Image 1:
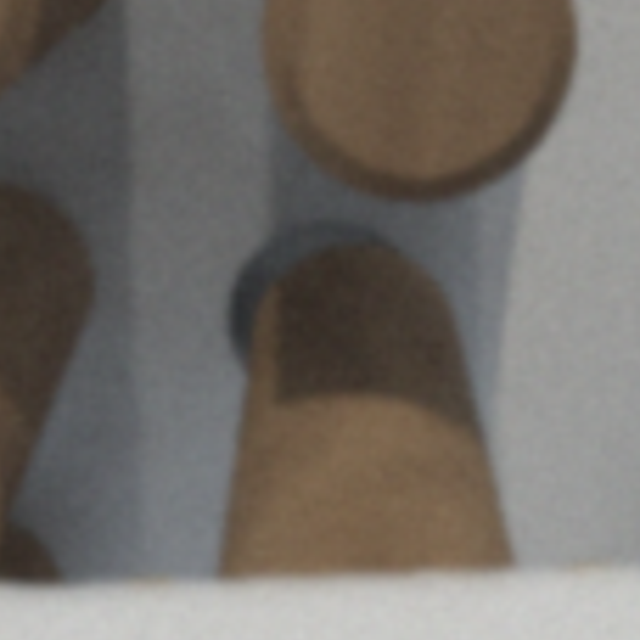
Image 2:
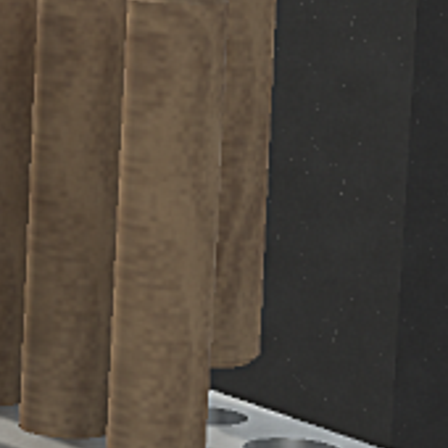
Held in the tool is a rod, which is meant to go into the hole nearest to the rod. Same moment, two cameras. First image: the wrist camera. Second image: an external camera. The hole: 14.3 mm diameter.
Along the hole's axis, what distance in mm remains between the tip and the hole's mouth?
8.6 mm
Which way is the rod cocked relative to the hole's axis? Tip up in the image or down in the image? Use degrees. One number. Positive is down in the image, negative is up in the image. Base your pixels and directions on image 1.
-1
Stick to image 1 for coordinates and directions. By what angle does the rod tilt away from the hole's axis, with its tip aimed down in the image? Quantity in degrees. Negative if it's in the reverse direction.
-1
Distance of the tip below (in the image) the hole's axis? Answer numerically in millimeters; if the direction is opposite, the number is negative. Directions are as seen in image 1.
0.1
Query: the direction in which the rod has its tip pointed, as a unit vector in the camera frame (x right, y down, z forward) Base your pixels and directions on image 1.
[0.01, -0.33, 0.94]
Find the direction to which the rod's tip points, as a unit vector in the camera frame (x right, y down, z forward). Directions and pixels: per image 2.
[-0.04, 0.99, 0.16]
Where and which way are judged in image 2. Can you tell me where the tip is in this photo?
(212, 359)
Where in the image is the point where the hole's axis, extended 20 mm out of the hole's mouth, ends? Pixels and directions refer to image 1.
(333, 374)
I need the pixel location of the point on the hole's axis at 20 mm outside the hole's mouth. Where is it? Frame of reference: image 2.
(207, 285)
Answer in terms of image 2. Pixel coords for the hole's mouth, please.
(200, 415)
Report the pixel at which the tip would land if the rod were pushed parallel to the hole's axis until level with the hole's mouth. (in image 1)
(351, 321)
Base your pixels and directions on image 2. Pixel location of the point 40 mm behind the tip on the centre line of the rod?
(224, 96)
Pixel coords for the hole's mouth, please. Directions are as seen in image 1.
(327, 320)
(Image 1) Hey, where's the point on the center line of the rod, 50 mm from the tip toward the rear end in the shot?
(364, 540)
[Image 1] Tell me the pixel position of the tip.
(355, 343)
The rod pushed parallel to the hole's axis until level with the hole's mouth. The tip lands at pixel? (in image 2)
(209, 414)
